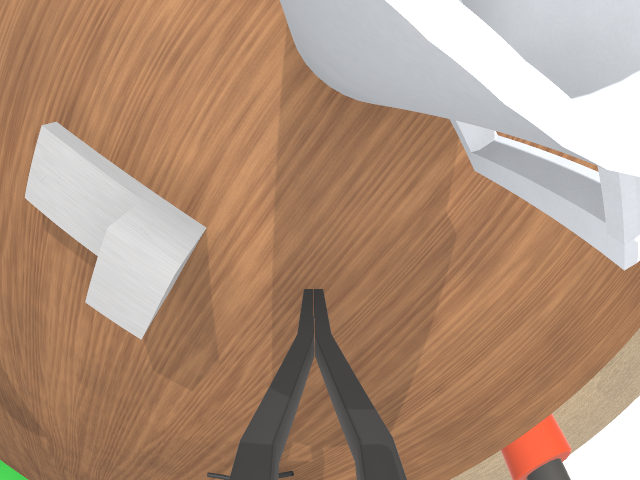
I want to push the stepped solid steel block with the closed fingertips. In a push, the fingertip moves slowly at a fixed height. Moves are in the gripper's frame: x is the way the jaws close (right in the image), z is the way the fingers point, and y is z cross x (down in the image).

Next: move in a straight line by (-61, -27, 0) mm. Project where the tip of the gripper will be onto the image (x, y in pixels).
(171, 248)

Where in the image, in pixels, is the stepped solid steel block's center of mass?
(117, 235)

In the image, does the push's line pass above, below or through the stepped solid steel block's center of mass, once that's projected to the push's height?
Through it

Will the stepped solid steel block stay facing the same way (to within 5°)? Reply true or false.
true

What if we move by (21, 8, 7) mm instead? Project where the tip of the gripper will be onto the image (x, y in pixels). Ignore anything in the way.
(358, 303)
